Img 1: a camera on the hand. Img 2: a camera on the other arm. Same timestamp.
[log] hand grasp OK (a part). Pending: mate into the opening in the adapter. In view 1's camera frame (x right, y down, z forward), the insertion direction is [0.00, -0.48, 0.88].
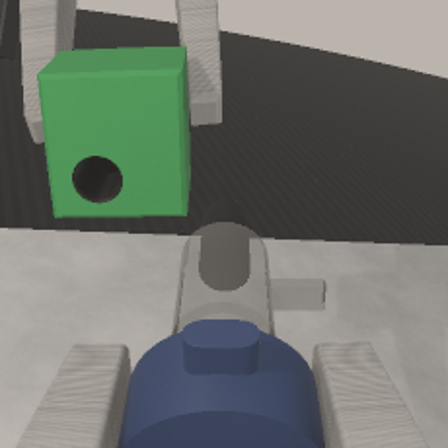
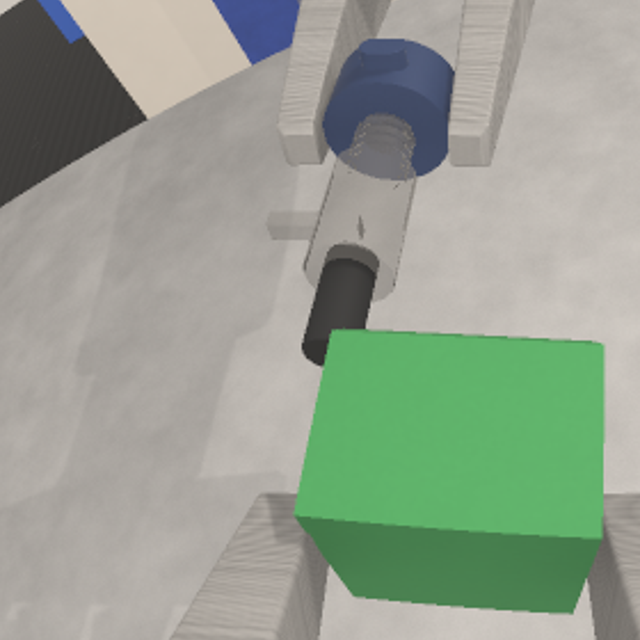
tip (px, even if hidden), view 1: (225, 219)
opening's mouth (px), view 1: (97, 179)
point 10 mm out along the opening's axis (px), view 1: (88, 201)
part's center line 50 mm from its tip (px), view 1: (222, 416)
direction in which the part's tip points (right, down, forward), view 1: [0.02, -0.49, 0.87]
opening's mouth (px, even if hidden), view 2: (503, 428)
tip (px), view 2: (329, 354)
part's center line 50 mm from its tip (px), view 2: (389, 123)
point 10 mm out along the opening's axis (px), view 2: (508, 361)
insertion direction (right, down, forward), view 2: [-0.10, 0.85, -0.51]
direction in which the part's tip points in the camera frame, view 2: [-0.12, 0.85, -0.52]
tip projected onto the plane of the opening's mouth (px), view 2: (314, 426)
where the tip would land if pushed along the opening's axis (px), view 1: (224, 192)
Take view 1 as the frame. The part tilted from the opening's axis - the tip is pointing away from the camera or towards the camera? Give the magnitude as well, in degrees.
towards, 0.8 degrees
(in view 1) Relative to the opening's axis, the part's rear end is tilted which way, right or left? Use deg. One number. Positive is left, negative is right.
0.9
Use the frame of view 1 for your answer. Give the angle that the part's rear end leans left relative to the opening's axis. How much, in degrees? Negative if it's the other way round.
0.9
